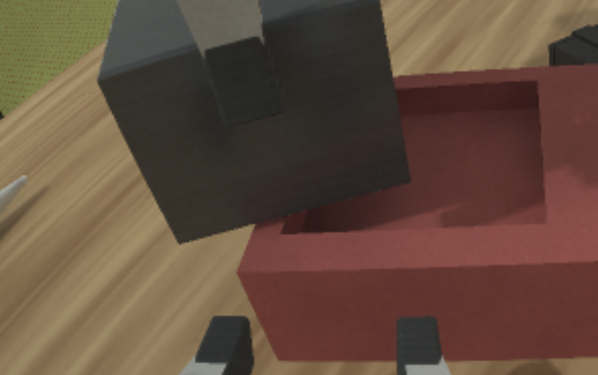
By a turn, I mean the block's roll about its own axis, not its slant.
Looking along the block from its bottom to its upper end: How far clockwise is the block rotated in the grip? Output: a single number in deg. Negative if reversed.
0
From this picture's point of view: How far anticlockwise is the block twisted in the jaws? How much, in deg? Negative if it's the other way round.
0
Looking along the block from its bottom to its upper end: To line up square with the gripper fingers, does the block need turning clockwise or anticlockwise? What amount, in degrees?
0°
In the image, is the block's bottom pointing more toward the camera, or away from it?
away
